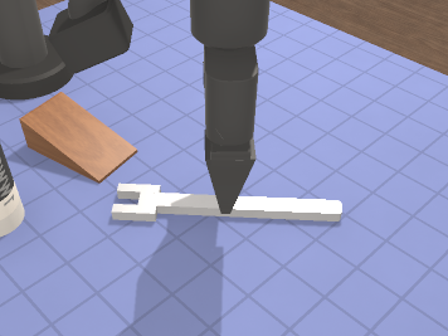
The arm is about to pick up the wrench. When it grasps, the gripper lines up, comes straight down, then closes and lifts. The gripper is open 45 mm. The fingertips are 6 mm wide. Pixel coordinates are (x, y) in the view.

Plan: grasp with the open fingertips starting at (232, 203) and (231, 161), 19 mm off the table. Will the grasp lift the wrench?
No.
